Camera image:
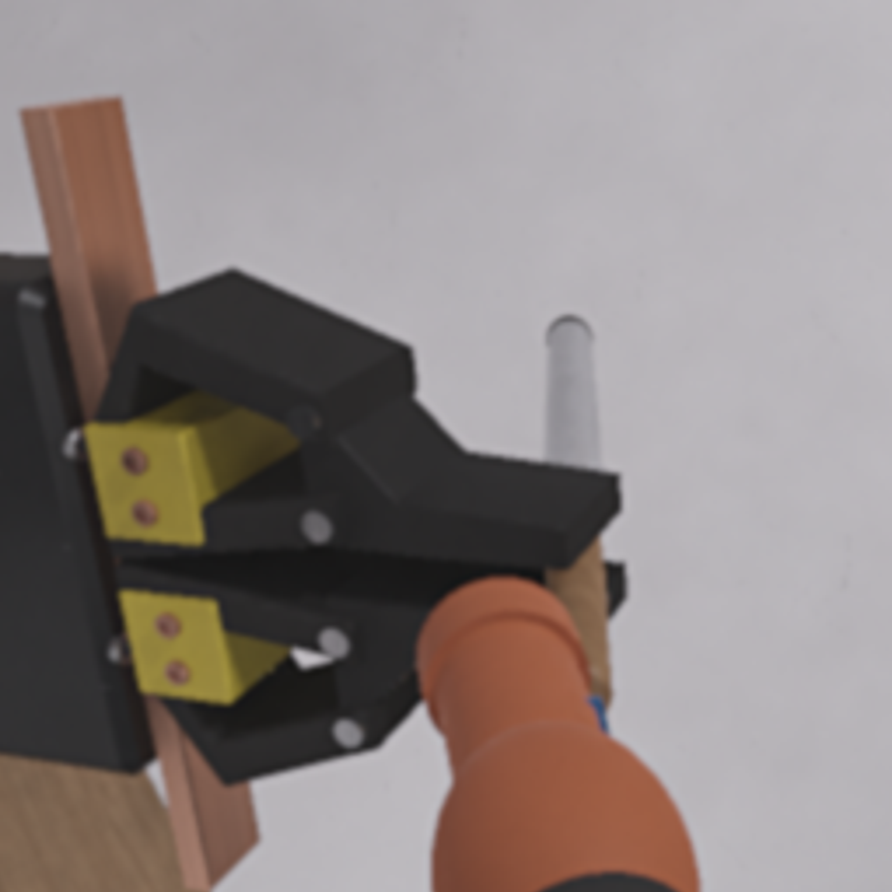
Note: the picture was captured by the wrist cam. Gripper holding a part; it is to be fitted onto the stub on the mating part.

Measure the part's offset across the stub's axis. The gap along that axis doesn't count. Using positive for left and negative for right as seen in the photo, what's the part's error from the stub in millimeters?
+9 mm
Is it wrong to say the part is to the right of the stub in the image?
Yes
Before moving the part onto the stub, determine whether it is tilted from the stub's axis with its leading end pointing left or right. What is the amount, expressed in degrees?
left, 10°
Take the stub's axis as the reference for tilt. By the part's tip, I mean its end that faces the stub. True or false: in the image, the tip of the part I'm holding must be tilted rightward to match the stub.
True
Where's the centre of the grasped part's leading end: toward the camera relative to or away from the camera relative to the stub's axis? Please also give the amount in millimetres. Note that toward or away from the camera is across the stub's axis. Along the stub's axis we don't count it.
toward, 9 mm
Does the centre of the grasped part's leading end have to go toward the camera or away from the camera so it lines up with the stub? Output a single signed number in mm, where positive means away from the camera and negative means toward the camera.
+9
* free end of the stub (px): (578, 697)
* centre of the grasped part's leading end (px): (497, 650)
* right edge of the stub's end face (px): (608, 698)
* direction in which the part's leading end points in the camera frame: [-0.24, -0.35, 0.91]
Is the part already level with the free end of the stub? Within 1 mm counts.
no
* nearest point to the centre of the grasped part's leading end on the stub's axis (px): (579, 720)
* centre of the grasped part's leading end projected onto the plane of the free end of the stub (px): (499, 629)
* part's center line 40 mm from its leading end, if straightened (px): (477, 872)
